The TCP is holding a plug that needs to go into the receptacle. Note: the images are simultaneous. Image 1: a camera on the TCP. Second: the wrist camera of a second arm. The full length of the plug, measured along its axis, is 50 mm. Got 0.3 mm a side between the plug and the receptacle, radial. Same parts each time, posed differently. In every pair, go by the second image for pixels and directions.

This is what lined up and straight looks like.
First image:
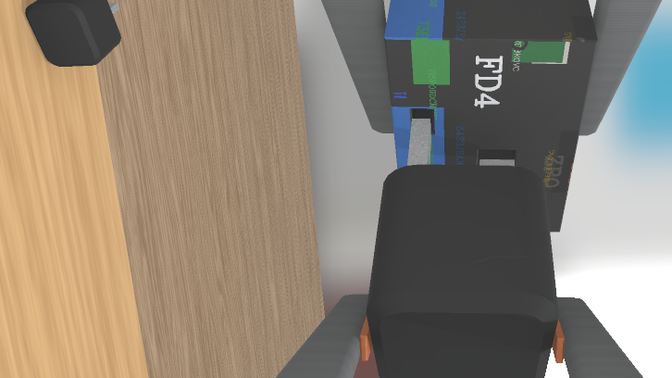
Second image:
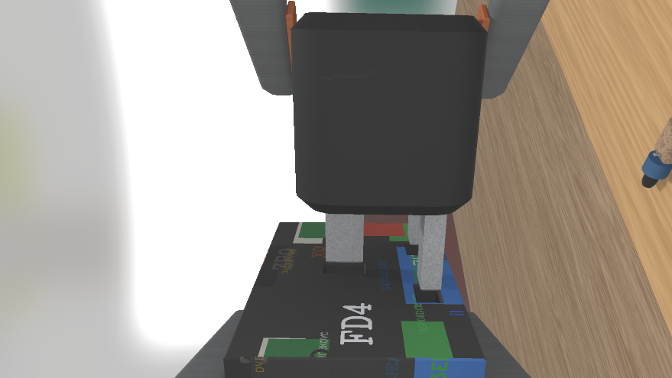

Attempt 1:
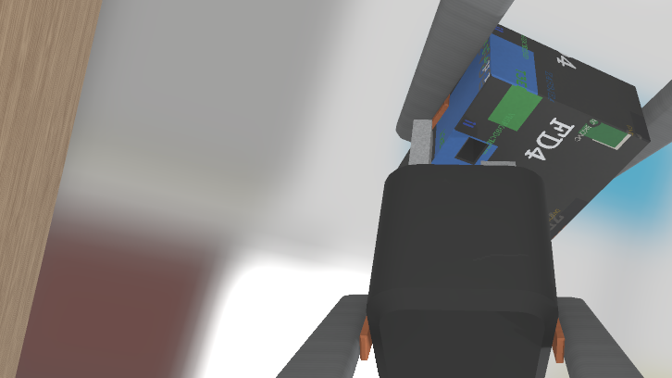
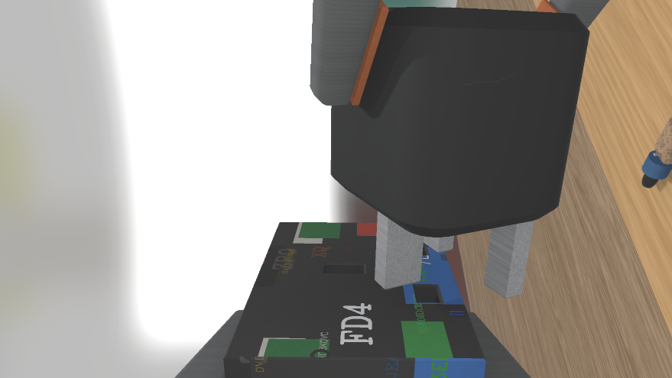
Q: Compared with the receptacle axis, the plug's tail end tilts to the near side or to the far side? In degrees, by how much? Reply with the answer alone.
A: near side, 1°
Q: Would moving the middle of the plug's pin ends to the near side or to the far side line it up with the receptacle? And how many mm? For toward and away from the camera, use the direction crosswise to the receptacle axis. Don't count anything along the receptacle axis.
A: far side, 7.8 mm
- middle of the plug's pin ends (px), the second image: (429, 275)

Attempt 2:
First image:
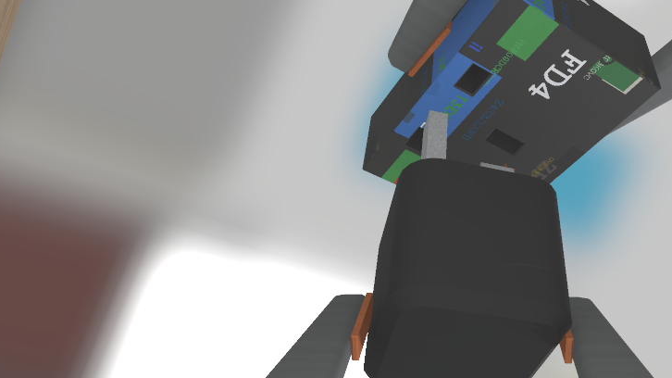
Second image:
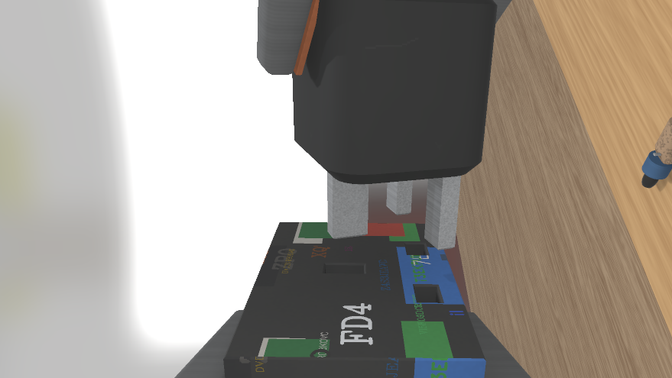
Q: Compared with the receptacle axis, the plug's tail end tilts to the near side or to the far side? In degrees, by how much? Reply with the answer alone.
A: 0°
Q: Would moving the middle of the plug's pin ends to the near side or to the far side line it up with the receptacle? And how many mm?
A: near side, 5.9 mm
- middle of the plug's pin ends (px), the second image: (379, 231)

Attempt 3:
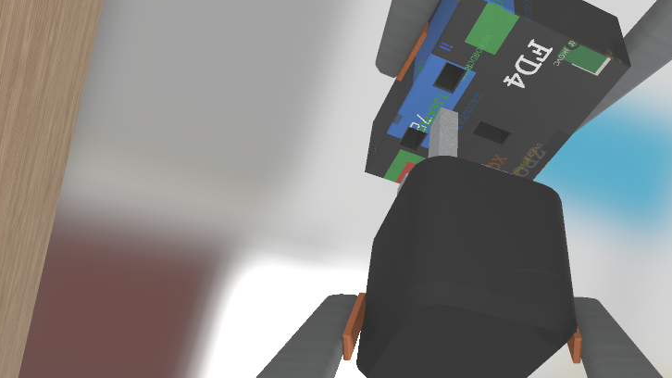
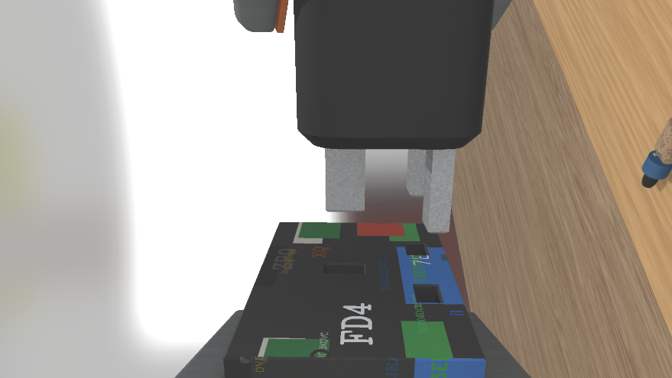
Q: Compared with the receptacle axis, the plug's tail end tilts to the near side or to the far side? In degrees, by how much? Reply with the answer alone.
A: 0°
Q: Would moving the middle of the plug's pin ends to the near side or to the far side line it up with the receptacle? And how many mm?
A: 0.0 mm
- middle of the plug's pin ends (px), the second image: (380, 209)
